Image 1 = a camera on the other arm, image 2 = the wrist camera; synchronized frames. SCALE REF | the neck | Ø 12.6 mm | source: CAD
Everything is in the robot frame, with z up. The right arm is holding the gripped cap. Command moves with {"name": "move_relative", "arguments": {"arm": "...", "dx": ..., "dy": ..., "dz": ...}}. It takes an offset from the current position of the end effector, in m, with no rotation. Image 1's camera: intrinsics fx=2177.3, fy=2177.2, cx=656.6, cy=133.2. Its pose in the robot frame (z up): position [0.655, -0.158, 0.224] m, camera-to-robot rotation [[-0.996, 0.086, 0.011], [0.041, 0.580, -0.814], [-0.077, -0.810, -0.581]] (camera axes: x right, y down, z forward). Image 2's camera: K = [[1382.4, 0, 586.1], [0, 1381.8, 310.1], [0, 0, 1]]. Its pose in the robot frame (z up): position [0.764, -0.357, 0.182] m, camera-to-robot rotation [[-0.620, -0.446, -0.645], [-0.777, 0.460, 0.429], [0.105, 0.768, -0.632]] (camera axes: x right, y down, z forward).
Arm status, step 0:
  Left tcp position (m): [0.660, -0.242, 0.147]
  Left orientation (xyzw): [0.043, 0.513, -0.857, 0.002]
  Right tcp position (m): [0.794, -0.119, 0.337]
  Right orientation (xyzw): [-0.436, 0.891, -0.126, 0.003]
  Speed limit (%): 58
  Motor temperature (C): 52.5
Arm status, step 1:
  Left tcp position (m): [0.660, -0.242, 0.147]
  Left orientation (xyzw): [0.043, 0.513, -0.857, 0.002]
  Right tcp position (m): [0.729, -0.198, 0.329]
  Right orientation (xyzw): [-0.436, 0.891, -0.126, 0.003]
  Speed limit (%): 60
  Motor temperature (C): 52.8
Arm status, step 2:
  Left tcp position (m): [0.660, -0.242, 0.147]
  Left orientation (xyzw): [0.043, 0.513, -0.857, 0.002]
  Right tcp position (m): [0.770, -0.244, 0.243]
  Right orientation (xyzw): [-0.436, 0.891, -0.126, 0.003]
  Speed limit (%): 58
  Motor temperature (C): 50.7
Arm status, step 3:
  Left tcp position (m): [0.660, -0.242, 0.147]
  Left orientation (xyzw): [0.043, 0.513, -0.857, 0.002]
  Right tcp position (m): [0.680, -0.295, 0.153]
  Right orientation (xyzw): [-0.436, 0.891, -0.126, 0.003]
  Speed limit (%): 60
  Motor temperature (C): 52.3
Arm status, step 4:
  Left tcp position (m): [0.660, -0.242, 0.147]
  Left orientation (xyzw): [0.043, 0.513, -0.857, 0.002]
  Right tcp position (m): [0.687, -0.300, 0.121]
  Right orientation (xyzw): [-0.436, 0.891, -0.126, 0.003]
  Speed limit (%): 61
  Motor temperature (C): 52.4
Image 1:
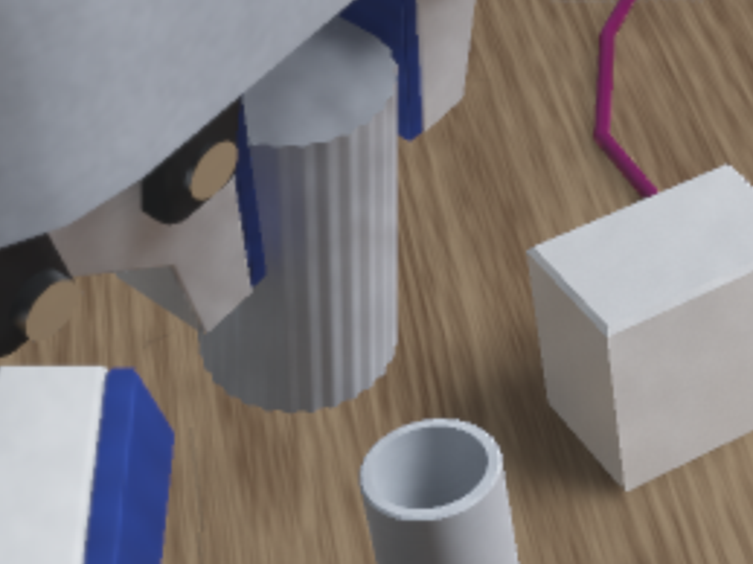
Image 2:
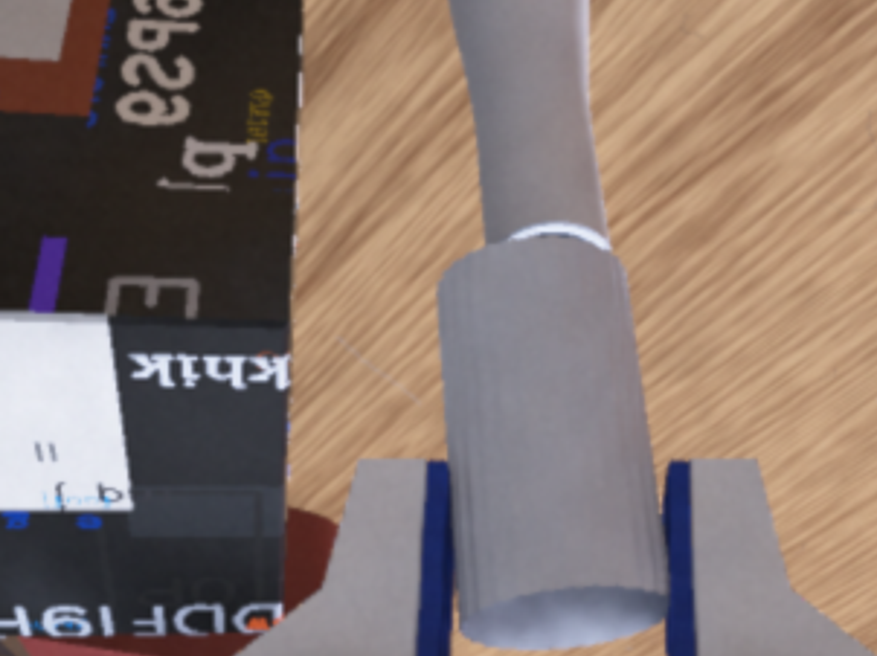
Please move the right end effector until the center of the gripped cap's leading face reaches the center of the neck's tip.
{"name": "move_relative", "arguments": {"arm": "right", "dx": -0.010, "dy": 0.005, "dz": -0.012}}
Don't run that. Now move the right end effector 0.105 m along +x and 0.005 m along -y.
{"name": "move_relative", "arguments": {"arm": "right", "dx": 0.105, "dy": -0.005, "dz": 0.000}}
